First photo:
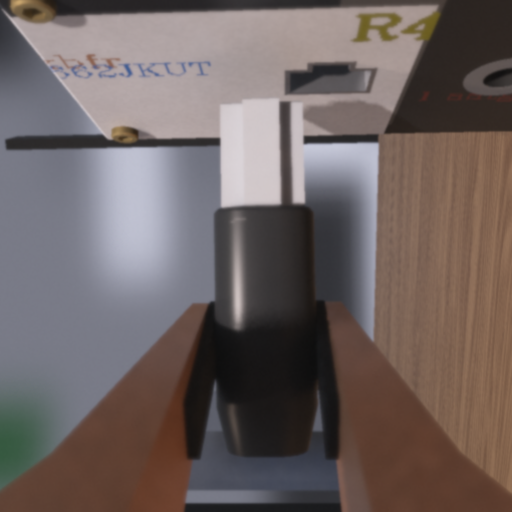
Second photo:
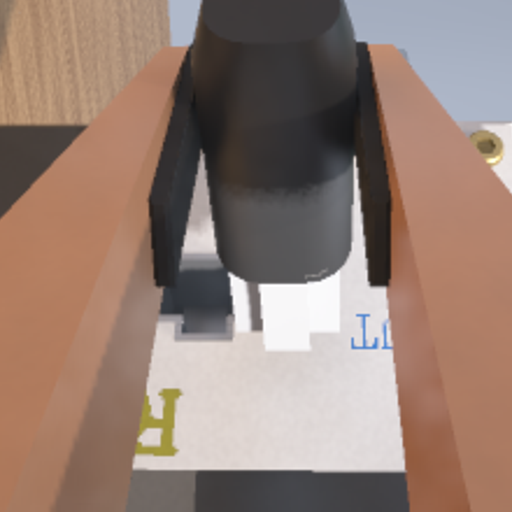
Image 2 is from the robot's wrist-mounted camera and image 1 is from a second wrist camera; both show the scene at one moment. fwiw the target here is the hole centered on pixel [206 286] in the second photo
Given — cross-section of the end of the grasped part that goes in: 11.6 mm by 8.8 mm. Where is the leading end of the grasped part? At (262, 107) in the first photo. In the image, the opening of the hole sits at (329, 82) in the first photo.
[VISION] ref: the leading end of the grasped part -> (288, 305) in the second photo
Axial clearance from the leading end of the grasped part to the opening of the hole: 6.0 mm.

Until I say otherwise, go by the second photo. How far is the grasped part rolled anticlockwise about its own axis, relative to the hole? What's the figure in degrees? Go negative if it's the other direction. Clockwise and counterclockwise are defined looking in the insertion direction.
0

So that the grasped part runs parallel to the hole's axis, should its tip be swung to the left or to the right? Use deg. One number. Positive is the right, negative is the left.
+1

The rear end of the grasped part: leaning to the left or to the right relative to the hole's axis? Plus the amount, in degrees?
1° right

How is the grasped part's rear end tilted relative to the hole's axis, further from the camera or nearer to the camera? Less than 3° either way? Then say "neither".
Further

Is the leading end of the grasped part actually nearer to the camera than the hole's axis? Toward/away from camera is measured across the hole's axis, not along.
Yes

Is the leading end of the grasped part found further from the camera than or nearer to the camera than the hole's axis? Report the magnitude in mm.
6 mm nearer
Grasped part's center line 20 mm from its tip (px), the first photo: (264, 244)
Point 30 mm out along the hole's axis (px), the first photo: (334, 274)
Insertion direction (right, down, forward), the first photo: [-0.01, -0.98, 0.19]
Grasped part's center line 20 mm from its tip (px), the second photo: (282, 202)
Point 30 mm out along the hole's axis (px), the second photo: (181, 164)
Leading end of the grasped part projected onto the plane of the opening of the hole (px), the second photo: (289, 324)
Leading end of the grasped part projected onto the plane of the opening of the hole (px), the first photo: (261, 69)

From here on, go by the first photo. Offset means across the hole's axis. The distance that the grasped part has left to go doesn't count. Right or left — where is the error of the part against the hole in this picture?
Left

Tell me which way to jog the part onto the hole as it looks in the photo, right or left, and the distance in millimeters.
Right, 10 millimeters

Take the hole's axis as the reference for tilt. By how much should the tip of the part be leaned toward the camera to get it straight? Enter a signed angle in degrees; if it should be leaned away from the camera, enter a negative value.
-8°

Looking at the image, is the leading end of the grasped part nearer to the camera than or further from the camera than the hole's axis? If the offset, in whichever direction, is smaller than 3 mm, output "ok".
Nearer

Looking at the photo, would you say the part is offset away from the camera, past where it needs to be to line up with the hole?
No
